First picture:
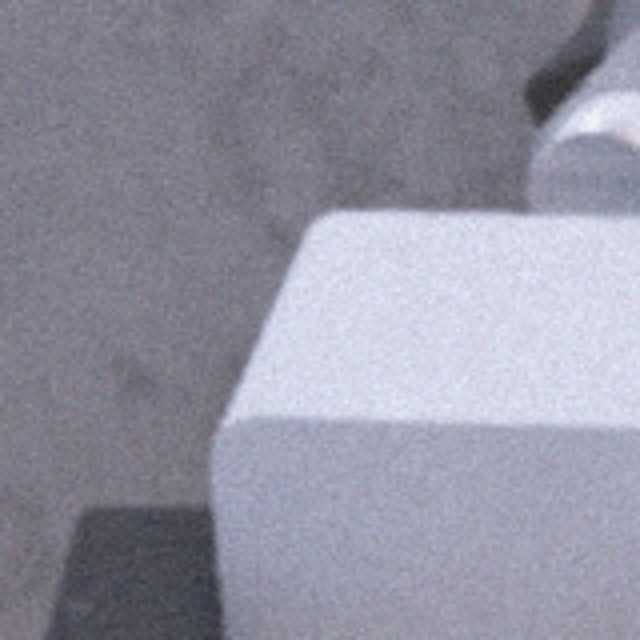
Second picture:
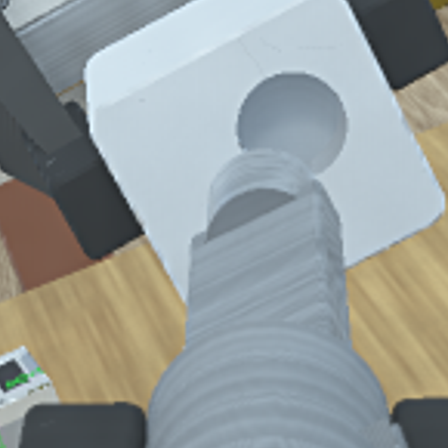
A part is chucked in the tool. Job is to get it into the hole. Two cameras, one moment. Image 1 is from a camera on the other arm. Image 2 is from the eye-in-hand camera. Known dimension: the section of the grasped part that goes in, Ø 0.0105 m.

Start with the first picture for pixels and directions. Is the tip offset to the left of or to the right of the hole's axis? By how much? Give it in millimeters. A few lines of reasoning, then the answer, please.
Tip at (596, 199), hole at (481, 382)
Gap along the axis ≈ 28.6 mm
Pushed straight in, it lands at (563, 360)
Its miss has a component of 74.2 px to the right
Scale that way ≈ 15.93 px/mm
Offset = 74.2 / 15.93 = 4.7 mm
=> 4.7 mm right

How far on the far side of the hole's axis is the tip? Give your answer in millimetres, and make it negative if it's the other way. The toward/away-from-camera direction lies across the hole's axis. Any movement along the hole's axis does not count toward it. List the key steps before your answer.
The first picture: tip at (596, 199), hole at (481, 382)
The second picture: tip at (265, 200), hole at (292, 127)
Let g be the gap along the axis, d the offset away from the first picture's camera, and s the offset to the right in the first picture
s ≈ 4.7 mm
In the first picture it looks 14.7 mm out along the axis: 0.42 g - 0.91 d + 0.03 s = 14.7
In the second picture it looks 4.9 mm out along the axis: 0.22 g + 0.94 d + 0.24 s = 4.9
Solving: g = 28.8 mm, d = -2.7 mm
=> -2.7

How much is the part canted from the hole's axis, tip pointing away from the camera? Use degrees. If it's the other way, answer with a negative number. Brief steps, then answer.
Tip at (596, 199)
10 mm back along its center line: (624, 164)
If it were straight, that would be at (606, 152)
The difference has a component of 6.8 px further from the camera
At about 12.74 px/mm, that's 6.8 / 12.74 = 0.5 mm
Its back end leans asin(0.5 / 10) = 3° that way, so its tip points nearer to the camera
=> -3

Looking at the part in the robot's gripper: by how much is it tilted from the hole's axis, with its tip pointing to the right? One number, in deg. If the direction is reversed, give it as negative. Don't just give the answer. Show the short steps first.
Tip at (596, 199)
10 mm back along its center line: (624, 164)
If it were straight, that would be at (606, 152)
The difference has a component of 20.4 px to the right
At about 13.48 px/mm, that's 20.4 / 13.48 = 1.5 mm
Its back end leans asin(1.5 / 10) = 9° that way, so its tip points to the left
=> -9
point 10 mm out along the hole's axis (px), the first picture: (498, 321)
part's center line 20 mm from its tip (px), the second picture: (266, 286)
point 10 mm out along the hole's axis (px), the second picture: (302, 147)
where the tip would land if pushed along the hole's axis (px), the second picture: (240, 136)

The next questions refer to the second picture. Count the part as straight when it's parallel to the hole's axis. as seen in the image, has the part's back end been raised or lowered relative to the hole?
it's been lowered.

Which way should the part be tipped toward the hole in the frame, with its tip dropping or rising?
dropping

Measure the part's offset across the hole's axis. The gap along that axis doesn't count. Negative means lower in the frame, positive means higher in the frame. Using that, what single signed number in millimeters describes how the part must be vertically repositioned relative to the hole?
+0.9 mm

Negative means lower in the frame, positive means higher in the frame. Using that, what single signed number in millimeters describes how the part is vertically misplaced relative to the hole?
-0.9 mm
